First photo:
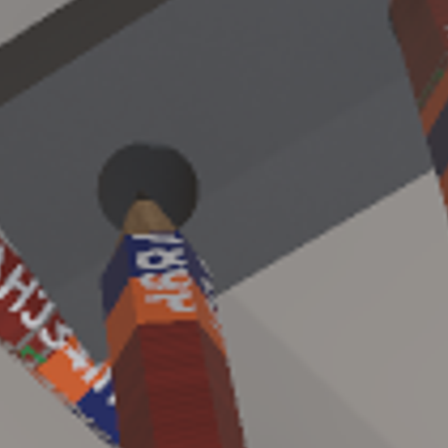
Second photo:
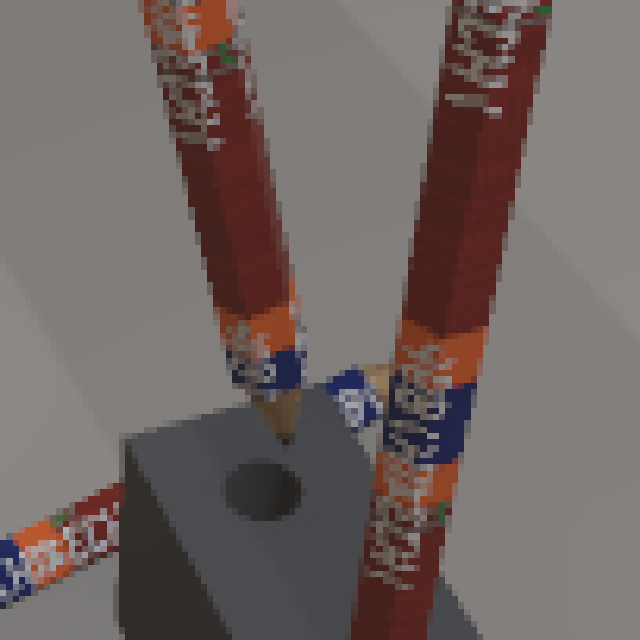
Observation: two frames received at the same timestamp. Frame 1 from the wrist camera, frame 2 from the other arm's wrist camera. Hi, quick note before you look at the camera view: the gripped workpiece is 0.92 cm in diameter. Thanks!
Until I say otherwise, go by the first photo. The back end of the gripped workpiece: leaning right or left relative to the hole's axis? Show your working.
Leading end at [140, 194]
30 mm back along its center line: [171, 378]
If it were straight, that would be at [121, 310]
The difference has a component of 60.6 px right
At about 12.96 px/mm, that's 60.6 / 12.96 = 4.7 mm
Its back end leans asin(4.7 / 30) = 9° that way, so its leading end points left
=> right
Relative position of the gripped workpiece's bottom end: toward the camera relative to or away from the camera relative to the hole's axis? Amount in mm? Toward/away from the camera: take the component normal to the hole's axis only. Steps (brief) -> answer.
The first photo: leading end at [140, 194], hole at [147, 190]
The second photo: leading end at [287, 444], hole at [262, 490]
Let g be the gap along the axis, d the offset away from the first photo's camera, and s the offset to the right in the first photo
s ≈ -0.6 mm
In the first photo it looks 0.4 mm out along the axis: 0.3 g + 0.95 d = 0.4
In the second photo it looks 5.7 mm out along the axis: 0.67 g + 0.17 d - 0.72 s = 5.7
Solving: g = 8.4 mm, d = -2.2 mm
=> 2.2 mm toward
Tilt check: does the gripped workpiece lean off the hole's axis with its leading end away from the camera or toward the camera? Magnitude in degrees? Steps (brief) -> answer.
Leading end at [140, 194]
30 mm back along its center line: [171, 378]
If it were straight, that would be at [121, 310]
The difference has a component of 62.4 px away from the camera
At about 12.04 px/mm, that's 62.4 / 12.04 = 5.2 mm
Its back end leans asin(5.2 / 30) = 10° that way, so its leading end points toward the camera
=> 10 degrees toward
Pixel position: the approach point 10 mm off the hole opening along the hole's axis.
[142, 223]
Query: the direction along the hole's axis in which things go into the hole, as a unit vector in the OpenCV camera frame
[0.10, -0.31, 0.94]
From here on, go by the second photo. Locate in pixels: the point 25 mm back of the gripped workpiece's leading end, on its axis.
[256, 305]
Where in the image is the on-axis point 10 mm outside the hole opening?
[269, 433]
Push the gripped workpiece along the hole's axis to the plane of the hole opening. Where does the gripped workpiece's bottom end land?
[281, 492]
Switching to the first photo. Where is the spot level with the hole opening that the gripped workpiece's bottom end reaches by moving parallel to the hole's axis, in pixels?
[145, 167]
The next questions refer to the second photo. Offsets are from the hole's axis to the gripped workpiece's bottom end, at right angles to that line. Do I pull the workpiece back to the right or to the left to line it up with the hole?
left
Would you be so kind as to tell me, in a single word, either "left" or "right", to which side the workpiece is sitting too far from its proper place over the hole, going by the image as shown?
right
